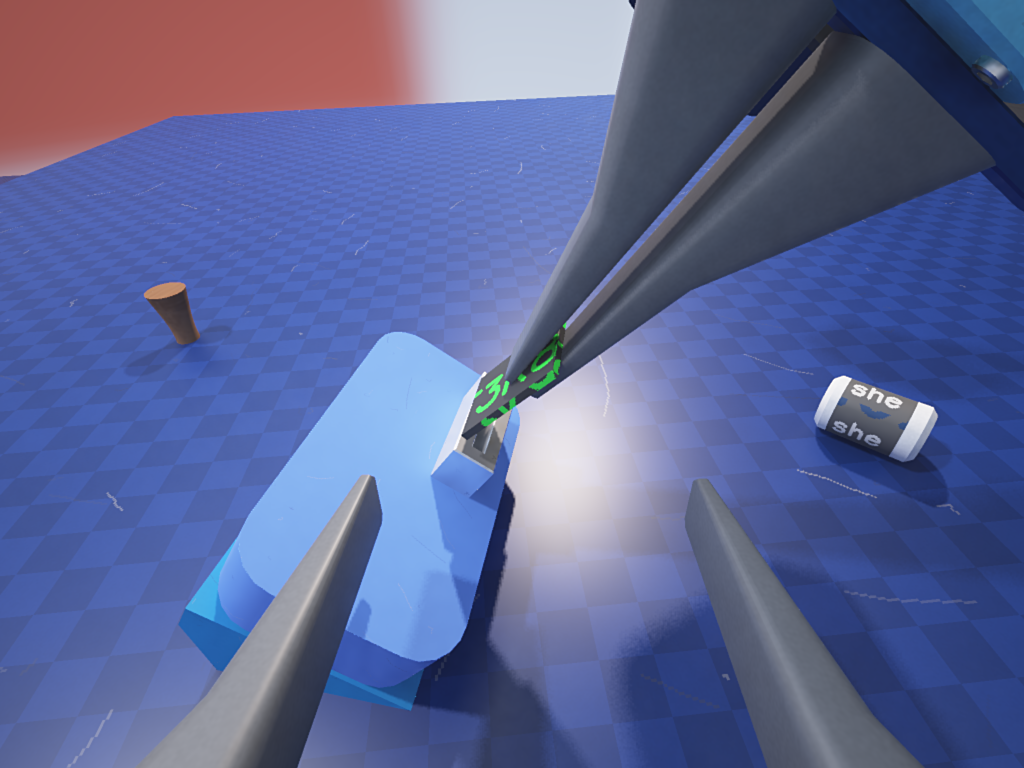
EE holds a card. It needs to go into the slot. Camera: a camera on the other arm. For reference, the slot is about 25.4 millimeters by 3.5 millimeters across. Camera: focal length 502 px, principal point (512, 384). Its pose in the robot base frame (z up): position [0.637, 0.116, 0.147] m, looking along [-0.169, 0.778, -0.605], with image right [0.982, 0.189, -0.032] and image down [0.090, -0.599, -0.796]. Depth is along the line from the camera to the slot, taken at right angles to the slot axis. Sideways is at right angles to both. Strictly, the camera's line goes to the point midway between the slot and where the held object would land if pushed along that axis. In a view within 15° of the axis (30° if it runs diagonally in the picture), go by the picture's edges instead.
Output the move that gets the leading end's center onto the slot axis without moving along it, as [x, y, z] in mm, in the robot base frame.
[5.0, 3.4, -3.5]

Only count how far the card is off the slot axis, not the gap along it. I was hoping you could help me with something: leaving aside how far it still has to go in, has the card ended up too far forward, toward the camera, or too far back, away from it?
forward

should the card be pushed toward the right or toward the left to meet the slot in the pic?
toward the right

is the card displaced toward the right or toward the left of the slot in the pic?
toward the left

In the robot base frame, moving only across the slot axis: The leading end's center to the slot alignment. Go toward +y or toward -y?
+y

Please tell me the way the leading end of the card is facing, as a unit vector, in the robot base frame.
[-0.71, -0.01, -0.70]

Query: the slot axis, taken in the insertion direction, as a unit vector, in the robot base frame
[-0.57, 0.00, -0.82]

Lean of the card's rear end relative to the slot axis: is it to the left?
No

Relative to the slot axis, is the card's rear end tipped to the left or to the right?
Right
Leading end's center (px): (473, 407)
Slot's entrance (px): (489, 417)
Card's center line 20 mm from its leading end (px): (525, 369)
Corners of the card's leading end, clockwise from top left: (480, 378), (485, 383), (466, 440), (460, 435)
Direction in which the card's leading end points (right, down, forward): [-0.68, 0.50, 0.54]
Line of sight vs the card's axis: 53°
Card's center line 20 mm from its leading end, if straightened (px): (513, 361)
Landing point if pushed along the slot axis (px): (468, 414)
